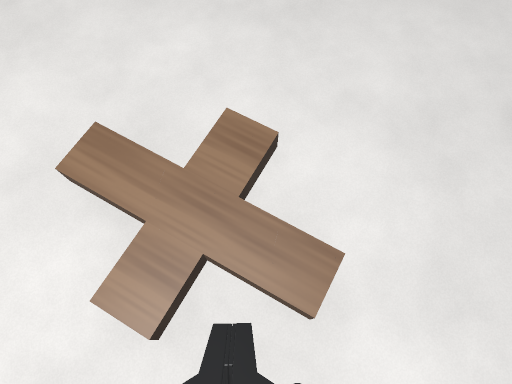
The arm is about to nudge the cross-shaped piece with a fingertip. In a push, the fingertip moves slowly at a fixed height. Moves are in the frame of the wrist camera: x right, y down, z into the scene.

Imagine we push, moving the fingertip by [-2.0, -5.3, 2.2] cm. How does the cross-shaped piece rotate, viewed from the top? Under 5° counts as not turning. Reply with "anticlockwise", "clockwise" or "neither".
neither

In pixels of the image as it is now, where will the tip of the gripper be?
[192, 209]

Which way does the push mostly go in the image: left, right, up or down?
up
